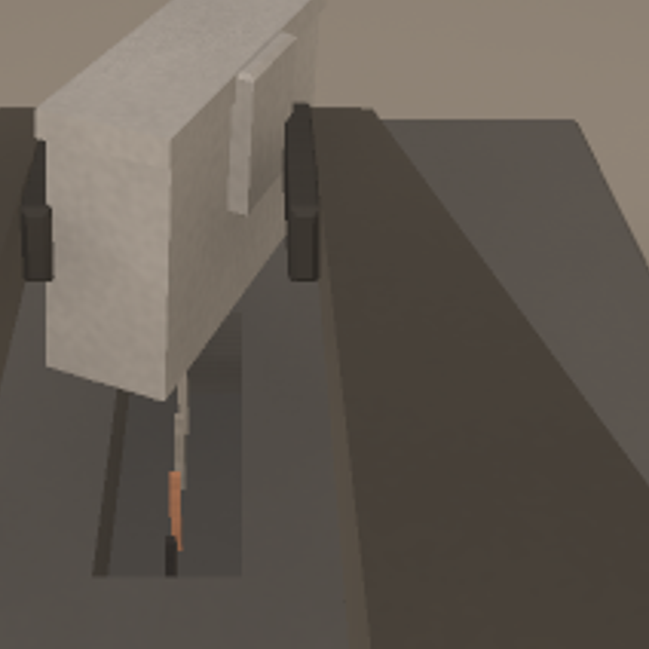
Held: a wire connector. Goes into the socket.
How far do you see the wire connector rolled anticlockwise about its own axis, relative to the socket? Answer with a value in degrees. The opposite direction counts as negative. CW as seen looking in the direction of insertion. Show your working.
Across its bottom, its midline runs from [137, 266] to [244, 294]
Matched to the socket, that would run from [131, 278] to [248, 282]
So it's rolled about 22° clockwise
Answer: -22
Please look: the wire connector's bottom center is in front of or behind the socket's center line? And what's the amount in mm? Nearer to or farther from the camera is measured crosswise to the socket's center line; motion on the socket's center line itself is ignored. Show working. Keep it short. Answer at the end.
Bottom at [190, 280], socket at [176, 426]
Gap along the axis ≈ 7.6 mm
Pushed straight in, it lands at [191, 368]
Its miss has a component of 57.6 px away from the viewer
Scale that way ≈ 8.88 px/mm
Offset = 57.6 / 8.88 = 6.5 mm
Answer: 6.5 mm behind
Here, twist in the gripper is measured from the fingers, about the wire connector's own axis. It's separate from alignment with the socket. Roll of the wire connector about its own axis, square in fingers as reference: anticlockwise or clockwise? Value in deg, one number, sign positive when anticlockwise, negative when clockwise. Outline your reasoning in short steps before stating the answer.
Across its bottom, its midline runs from [137, 266] to [244, 294]
Square in the fingers, that would run from [131, 278] to [248, 282]
So it's rolled about 22° clockwise
Answer: -22
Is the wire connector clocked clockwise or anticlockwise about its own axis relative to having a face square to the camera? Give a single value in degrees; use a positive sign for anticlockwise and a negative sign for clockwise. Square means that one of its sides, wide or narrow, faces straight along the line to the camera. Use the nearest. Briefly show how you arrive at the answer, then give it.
Across its bottom, its midline runs from [137, 266] to [244, 294]
Square to the camera, that would run from [131, 278] to [248, 281]
So it's rolled about 23° clockwise
Answer: -23
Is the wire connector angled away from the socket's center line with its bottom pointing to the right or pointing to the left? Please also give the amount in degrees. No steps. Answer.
2 deg left
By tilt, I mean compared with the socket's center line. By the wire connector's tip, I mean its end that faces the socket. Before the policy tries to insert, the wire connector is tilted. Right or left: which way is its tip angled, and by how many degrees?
Left, 2 degrees
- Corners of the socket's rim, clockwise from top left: [127, 311], [242, 311], [241, 577], [91, 577]
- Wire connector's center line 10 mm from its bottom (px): [194, 157]
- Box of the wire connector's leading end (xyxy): [46, 184, 307, 405]
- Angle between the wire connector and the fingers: 90 deg
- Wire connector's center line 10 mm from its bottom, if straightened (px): [188, 157]
